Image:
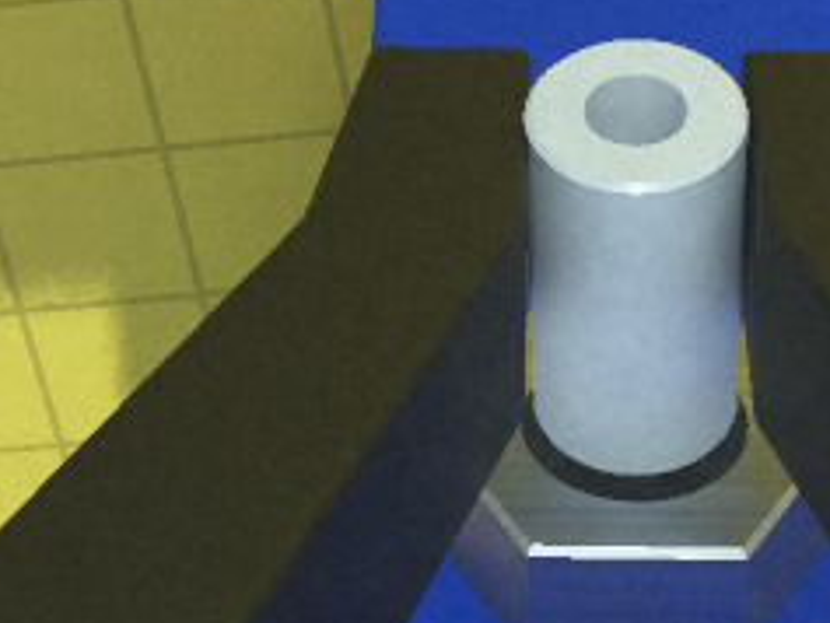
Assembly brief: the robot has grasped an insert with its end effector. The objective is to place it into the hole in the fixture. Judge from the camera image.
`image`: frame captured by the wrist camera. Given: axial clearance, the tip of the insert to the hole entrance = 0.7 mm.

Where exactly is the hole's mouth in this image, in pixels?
[634, 422]

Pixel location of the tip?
[635, 396]

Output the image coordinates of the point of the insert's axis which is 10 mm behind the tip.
[635, 259]

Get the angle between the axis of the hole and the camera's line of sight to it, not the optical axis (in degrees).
47.2 deg

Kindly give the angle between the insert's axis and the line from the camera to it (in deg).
41.3 deg

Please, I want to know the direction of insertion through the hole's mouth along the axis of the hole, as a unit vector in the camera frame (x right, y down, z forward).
[0.01, 0.79, 0.62]

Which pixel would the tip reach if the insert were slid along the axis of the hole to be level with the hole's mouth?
[634, 407]

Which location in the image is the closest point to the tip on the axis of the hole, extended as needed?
[634, 411]

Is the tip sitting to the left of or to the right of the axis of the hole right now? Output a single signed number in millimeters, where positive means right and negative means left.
0

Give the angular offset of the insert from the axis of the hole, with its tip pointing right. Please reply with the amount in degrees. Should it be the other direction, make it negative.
1.4

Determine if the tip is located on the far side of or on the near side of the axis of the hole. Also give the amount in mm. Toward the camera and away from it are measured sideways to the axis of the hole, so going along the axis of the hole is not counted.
far side, 1 mm

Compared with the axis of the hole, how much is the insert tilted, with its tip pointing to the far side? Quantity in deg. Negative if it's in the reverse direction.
6.3

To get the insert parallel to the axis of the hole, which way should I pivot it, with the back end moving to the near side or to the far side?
far side
